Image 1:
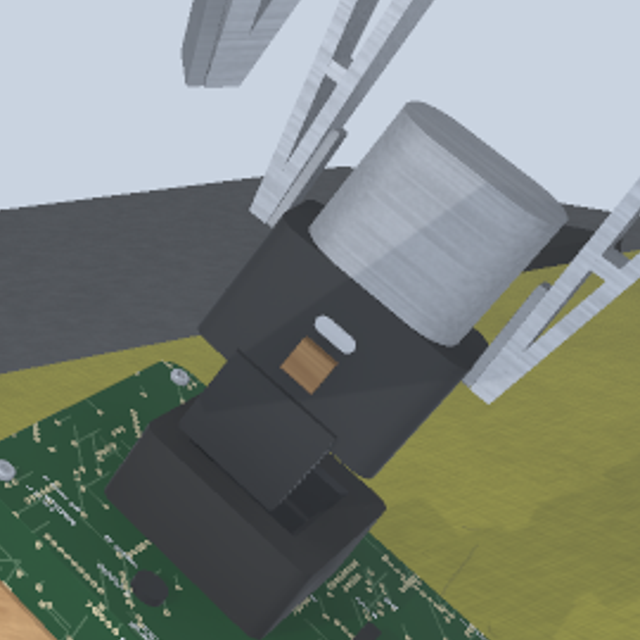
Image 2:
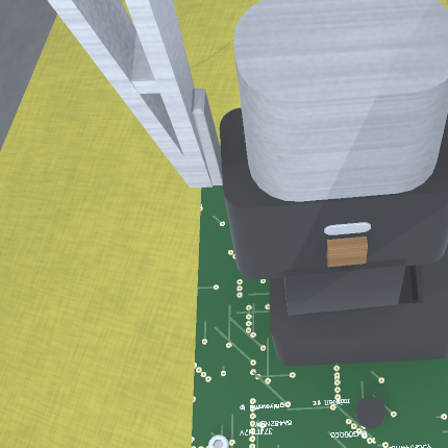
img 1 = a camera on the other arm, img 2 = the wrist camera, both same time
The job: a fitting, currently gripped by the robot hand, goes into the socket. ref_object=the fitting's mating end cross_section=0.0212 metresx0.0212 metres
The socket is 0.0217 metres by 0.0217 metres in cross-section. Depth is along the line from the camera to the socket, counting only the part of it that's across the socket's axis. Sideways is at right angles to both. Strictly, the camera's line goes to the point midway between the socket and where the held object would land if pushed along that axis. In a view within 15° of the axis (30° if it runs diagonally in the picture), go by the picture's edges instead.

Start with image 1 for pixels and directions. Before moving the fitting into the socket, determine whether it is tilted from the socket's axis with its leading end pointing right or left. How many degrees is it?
left, 3°
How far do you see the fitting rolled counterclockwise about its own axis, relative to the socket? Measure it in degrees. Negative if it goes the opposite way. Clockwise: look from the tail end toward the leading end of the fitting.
4
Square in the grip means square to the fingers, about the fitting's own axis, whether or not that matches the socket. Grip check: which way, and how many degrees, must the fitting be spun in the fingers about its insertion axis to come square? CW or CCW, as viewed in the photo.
CW 4°
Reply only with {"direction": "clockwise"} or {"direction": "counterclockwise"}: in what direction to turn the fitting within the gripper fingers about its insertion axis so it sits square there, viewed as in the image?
{"direction": "clockwise"}
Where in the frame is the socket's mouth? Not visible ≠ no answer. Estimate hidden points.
(270, 466)
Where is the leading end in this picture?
(245, 449)
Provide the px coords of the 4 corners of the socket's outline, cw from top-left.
(195, 442), (250, 408), (342, 490), (292, 531)
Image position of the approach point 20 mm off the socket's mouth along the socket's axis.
(331, 385)
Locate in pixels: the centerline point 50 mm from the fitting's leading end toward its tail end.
(420, 239)
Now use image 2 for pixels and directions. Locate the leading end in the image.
(336, 262)
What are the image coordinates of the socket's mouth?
(360, 250)
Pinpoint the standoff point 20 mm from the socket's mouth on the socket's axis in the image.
(360, 203)
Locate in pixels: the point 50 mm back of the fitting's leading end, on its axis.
(344, 115)
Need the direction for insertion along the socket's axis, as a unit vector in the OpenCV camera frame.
[-0.01, 0.45, 0.89]
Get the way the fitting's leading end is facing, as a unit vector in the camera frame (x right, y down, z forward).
[-0.06, 0.48, 0.88]
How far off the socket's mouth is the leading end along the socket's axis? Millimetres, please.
1 mm
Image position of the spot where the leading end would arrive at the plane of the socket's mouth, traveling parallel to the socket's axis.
(337, 264)
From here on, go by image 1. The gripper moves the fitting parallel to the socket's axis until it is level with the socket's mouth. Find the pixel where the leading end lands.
(242, 452)
